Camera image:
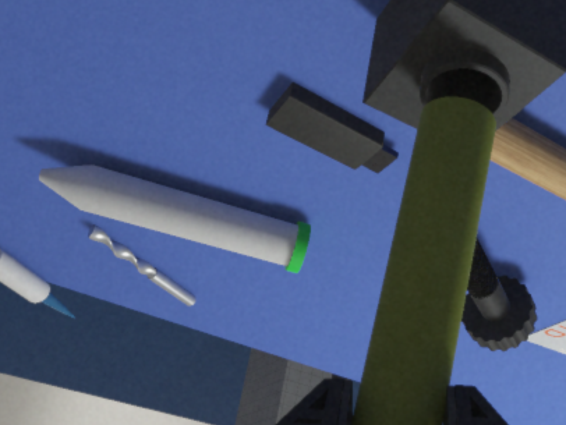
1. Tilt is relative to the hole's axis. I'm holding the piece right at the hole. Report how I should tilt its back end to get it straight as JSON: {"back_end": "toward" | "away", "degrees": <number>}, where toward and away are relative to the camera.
{"back_end": "toward", "degrees": 5.3}

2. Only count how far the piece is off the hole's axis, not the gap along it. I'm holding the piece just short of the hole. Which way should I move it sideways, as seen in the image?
Right.

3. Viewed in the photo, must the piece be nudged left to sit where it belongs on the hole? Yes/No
No

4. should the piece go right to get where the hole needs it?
yes

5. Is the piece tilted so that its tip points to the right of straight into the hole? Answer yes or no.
yes

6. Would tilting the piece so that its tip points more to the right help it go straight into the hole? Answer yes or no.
no

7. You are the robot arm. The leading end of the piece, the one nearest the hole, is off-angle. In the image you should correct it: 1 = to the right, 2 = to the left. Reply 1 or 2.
2
